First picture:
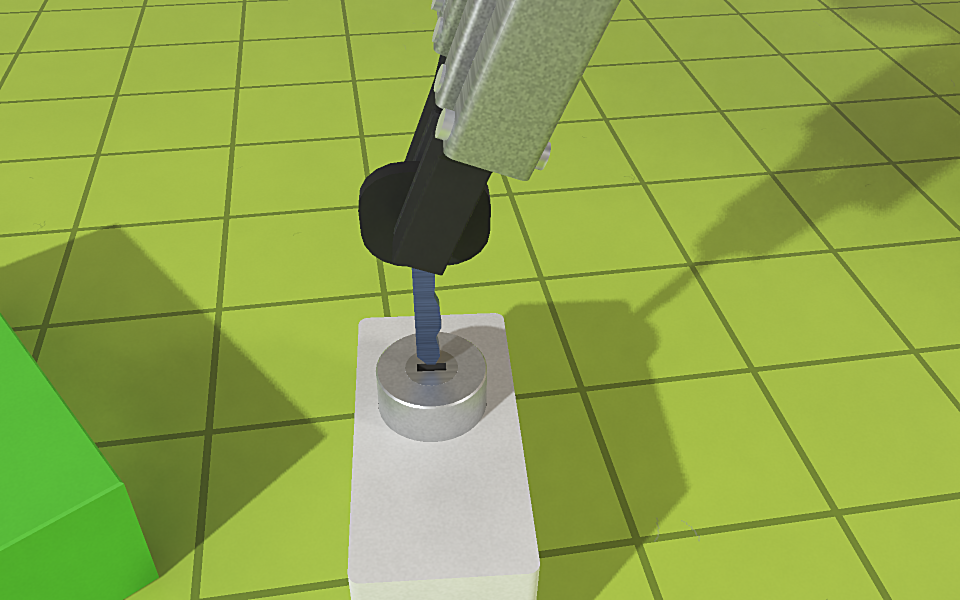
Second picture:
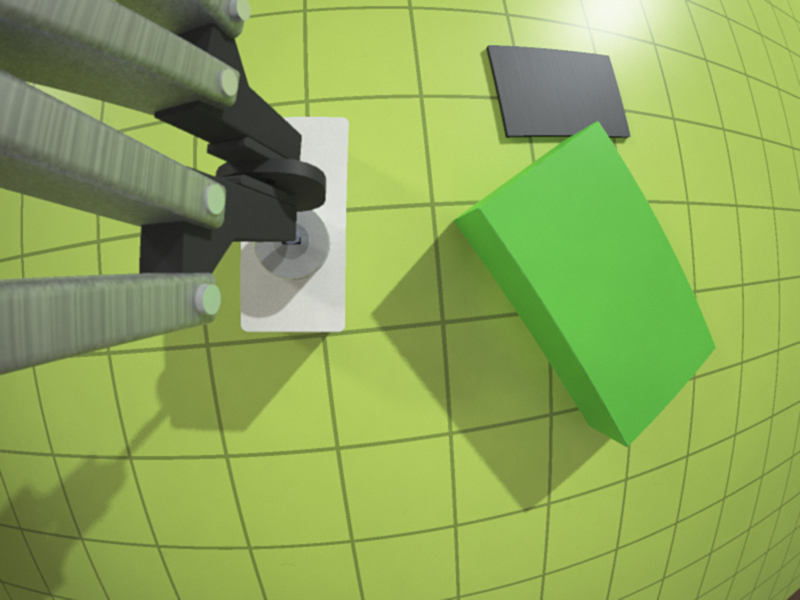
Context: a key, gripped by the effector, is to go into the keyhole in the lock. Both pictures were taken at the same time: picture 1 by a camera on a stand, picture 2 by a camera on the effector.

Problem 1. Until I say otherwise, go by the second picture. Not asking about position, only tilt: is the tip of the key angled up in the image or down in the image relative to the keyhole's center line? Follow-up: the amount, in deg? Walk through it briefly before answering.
Tip at (290, 240)
50 mm back along its center line: (269, 181)
If it were straight, that would be at (265, 218)
The difference has a component of 37.3 px up in the image
At about 4.48 px/mm, that's 37.3 / 4.48 = 8.3 mm
Its back end leans asin(8.3 / 50) = 10° that way, so its tip points down in the image
So: down, 10 degrees
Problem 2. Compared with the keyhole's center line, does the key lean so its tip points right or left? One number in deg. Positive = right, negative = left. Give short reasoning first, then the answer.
Tip at (290, 240)
50 mm back along its center line: (269, 181)
If it were straight, that would be at (265, 218)
The difference has a component of 2.5 px right
At about 4.47 px/mm, that's 2.5 / 4.47 = 0.6 mm
Its back end leans asin(0.6 / 50) = 1° that way, so its tip points left
So: -1
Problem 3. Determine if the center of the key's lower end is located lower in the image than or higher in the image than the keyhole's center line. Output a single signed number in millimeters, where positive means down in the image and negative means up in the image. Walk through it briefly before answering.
Tip at (290, 240), keyhole at (291, 240)
Gap along the axis ≈ 2.1 mm
Pushed straight in, it lands at (291, 240)
Its miss has a component of 0.0 px down in the image
Scale that way ≈ 2.95 px/mm
Offset = 0.0 / 2.95 = 0.0 mm
So: 0.0
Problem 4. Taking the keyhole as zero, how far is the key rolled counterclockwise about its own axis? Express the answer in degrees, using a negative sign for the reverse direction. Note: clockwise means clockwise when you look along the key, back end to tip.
-1
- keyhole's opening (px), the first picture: (431, 367)
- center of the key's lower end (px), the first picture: (431, 360)
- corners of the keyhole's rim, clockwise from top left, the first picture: (417, 364), (445, 362), (446, 370), (417, 371)
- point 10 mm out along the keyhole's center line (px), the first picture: (430, 335)
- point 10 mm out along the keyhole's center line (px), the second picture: (287, 237)
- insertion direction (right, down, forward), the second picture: [-0.14, -0.04, 0.99]
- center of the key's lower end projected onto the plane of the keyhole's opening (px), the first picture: (431, 367)
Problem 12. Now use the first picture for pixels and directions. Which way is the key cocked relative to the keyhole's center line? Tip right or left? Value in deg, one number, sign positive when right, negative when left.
0
